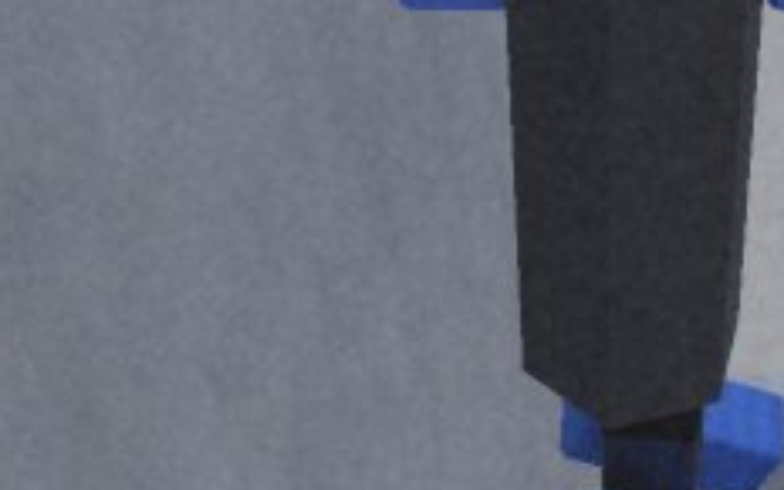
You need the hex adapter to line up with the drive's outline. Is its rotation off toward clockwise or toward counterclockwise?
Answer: It's off toward counterclockwise.
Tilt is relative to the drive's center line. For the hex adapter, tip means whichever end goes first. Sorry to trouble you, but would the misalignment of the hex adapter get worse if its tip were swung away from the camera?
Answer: No
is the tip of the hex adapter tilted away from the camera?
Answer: no
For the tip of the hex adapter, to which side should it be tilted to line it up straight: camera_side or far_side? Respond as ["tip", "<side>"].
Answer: ["tip", "far_side"]
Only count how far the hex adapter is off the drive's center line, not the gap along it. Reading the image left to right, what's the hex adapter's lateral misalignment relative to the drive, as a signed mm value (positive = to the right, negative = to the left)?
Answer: -1 mm
